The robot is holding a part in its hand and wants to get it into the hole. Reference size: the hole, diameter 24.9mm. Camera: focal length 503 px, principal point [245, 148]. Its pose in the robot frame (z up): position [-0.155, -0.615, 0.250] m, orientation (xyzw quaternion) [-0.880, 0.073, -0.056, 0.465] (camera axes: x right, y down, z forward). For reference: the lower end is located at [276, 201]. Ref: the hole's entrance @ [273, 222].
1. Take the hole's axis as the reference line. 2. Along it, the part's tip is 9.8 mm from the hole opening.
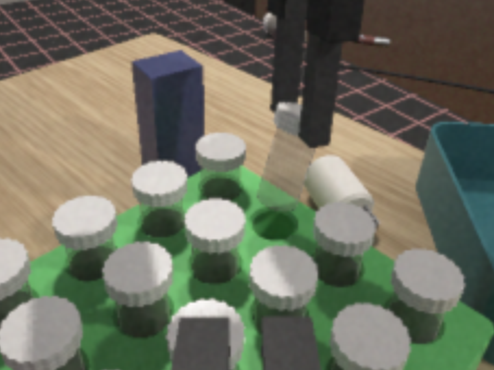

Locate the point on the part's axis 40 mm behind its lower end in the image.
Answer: [295, 139]
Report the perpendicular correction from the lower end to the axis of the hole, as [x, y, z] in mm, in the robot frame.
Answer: [-2.6, -7.0, 0.0]
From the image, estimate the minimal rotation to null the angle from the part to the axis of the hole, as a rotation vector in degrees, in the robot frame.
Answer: [8, -14, 0]
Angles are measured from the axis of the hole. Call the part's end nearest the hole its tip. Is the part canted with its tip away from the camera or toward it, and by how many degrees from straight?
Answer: Tip toward the camera, 12°
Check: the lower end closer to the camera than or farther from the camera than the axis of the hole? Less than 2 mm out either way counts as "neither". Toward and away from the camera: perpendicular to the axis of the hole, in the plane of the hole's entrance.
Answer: Farther
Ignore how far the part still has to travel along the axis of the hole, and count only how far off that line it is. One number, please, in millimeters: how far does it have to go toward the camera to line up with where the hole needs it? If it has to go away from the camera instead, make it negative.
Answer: +7.5 mm
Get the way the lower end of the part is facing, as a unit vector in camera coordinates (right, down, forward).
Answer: [-0.25, 0.89, 0.38]
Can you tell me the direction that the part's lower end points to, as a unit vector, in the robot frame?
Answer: [-0.25, -0.15, -0.96]
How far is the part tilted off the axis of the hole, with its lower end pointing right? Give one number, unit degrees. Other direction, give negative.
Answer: -11
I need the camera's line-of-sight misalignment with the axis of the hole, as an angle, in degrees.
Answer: 48°
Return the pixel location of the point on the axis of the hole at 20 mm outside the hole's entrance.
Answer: [275, 196]
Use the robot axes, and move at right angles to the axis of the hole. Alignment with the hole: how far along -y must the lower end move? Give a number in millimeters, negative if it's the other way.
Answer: 7.0
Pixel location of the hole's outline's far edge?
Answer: [274, 208]
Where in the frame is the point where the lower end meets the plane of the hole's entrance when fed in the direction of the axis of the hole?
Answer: [275, 214]
